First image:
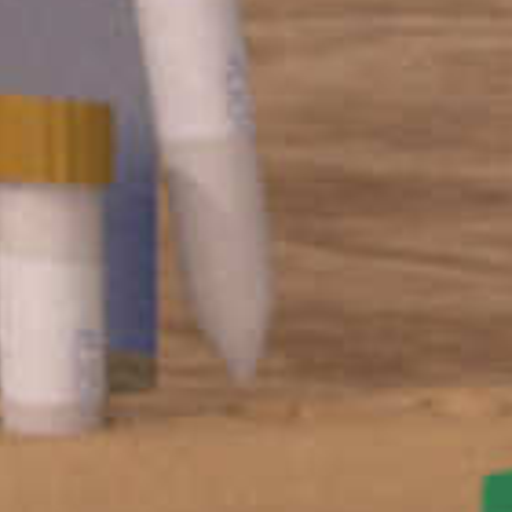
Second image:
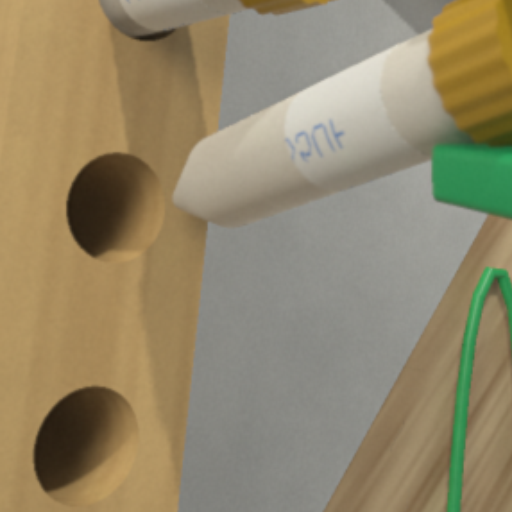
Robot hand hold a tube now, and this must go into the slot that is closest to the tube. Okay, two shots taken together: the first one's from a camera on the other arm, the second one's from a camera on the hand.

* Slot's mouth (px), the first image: (278, 413)
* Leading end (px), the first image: (243, 380)
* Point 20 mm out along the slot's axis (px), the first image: (284, 256)
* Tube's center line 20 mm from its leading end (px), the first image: (220, 228)
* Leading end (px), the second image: (182, 199)
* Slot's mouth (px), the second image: (117, 207)
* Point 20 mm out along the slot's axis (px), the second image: (203, 205)
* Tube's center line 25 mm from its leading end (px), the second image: (294, 152)
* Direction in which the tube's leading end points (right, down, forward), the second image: [-0.65, 0.30, 0.70]
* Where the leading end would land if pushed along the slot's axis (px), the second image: (170, 199)
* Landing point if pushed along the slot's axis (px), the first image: (242, 401)
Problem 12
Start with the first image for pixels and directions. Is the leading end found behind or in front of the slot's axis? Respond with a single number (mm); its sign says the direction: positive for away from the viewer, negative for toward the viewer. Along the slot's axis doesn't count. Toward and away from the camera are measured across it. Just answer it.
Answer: 6.4
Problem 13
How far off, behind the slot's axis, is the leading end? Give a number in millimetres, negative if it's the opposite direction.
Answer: 6.4
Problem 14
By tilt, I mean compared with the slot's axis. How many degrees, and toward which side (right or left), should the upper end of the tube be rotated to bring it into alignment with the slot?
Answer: 9° to the right
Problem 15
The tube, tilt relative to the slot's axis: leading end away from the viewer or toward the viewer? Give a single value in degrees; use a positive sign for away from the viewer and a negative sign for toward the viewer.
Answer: 7
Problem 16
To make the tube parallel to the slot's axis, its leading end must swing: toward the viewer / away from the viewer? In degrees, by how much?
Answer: 7° toward
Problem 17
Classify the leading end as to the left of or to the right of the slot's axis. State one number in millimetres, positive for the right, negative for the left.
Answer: -4.9
